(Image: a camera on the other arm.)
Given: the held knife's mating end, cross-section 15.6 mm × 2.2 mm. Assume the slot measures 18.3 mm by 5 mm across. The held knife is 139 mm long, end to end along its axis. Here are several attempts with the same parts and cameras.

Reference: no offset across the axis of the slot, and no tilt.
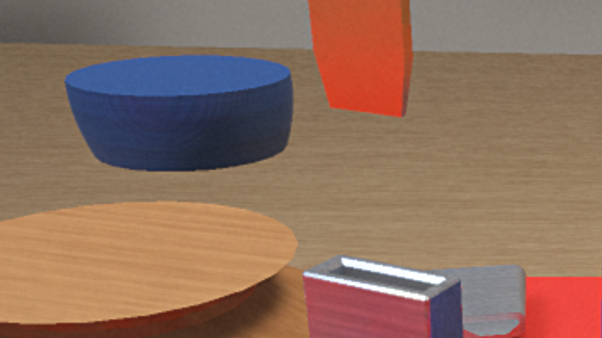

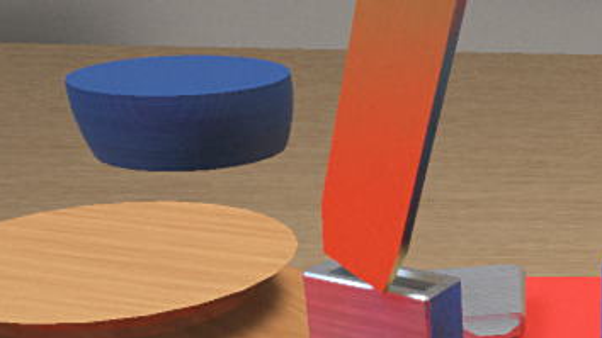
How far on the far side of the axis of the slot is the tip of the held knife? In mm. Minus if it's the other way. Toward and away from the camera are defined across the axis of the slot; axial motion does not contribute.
-4.5
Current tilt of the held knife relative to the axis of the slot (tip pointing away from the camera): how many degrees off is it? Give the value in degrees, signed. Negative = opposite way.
13
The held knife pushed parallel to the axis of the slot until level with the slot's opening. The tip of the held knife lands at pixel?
(356, 285)
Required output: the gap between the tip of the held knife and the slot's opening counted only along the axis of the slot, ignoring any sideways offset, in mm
2.2 mm
